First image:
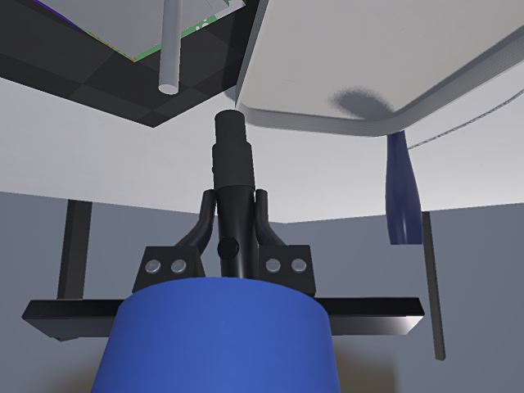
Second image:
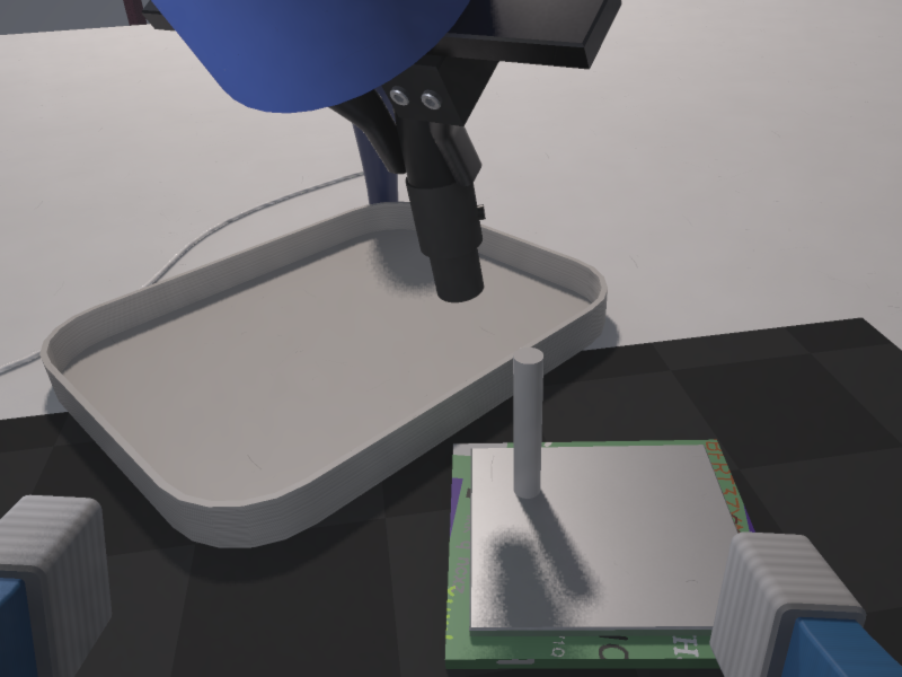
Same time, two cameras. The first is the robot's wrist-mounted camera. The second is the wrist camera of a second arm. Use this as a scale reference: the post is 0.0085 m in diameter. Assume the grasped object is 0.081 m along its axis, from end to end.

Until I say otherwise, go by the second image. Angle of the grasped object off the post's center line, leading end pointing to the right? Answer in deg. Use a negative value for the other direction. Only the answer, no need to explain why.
7
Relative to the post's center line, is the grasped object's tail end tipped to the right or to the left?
Left
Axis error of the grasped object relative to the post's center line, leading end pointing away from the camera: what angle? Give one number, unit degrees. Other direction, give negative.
3
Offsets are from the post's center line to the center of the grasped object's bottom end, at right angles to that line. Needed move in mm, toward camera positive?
20.7 mm
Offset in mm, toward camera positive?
-20.7 mm
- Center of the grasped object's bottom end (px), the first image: (229, 117)
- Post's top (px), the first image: (168, 89)
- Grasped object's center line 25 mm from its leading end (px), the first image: (233, 166)
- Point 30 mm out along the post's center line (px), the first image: (164, 152)
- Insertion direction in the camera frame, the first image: [-0.01, -0.98, 0.18]
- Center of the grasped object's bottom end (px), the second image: (460, 290)
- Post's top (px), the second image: (528, 355)
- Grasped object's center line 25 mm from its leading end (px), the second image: (445, 214)
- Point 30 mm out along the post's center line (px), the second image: (529, 259)
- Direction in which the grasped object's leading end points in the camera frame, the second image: [0.17, 0.81, 0.56]
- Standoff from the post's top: 10.0 mm
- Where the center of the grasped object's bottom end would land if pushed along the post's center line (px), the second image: (462, 319)
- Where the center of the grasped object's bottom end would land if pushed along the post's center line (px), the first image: (229, 98)
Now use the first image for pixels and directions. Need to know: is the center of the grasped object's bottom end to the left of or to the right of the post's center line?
Right
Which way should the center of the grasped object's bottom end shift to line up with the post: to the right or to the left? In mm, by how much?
28.2 mm left
